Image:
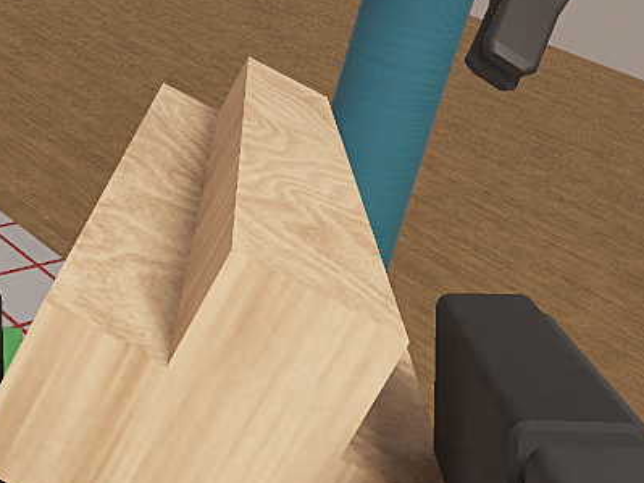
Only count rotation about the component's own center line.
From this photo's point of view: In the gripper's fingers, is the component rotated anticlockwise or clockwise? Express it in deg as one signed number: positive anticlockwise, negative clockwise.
-28

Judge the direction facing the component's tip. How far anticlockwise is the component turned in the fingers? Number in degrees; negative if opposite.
28

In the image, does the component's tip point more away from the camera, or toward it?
Away

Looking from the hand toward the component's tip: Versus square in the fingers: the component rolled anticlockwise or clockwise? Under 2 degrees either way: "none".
Clockwise
